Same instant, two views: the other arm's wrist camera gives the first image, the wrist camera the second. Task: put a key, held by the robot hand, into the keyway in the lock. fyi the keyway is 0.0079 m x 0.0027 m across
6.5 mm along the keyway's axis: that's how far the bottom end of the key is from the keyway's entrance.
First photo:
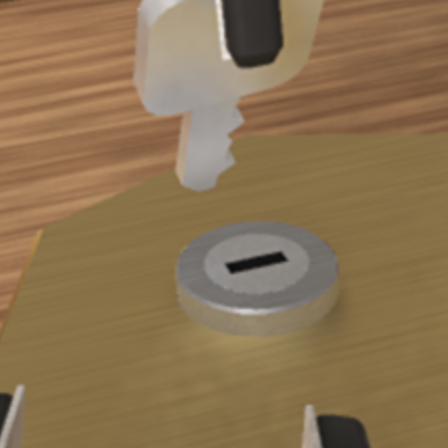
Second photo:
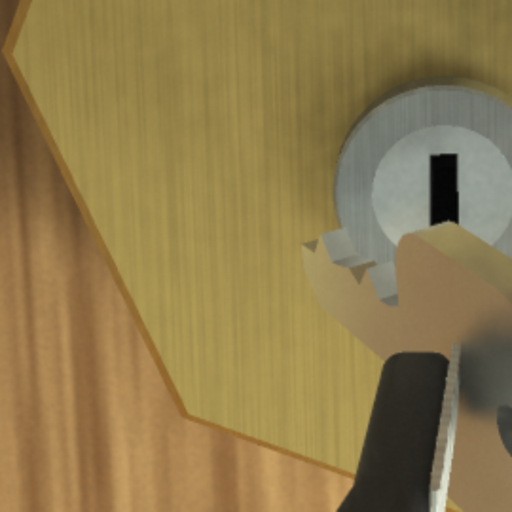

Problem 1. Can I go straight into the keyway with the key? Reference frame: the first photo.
Not yet. Tilt the key's rear end 8° left and 28° away from the camera, pivoting on its tip. Twist it 5° clockwise, as seen from its rear end. Shift the key 6.4 mm right and 10.2 mm toward the camera. Then push it straight in.

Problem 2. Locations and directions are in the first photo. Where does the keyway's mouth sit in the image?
x=256, y=262

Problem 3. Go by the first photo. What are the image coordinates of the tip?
x=203, y=182

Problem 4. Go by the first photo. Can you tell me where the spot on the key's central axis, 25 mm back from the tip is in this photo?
x=222, y=69

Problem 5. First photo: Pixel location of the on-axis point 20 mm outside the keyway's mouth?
x=250, y=125

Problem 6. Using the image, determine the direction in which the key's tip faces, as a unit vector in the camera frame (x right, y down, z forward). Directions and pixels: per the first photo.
[-0.06, 0.60, 0.80]

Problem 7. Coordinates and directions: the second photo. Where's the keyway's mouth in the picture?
x=444, y=194

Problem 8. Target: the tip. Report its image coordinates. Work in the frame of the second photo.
x=314, y=252

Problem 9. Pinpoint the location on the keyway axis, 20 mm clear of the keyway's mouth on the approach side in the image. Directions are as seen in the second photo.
x=440, y=273

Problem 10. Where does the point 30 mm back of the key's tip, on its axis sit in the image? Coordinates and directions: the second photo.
x=477, y=381

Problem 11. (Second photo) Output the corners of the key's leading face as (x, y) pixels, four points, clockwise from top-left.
x=301, y=244, x=325, y=237, x=327, y=260, x=303, y=267

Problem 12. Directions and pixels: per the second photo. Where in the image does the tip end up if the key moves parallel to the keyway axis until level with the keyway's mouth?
x=321, y=227

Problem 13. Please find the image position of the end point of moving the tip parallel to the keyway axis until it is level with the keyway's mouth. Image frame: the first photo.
x=205, y=223

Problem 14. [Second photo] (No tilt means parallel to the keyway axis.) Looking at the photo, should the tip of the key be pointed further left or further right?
It should be pointed further right.

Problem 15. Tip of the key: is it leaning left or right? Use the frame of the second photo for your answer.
Left.
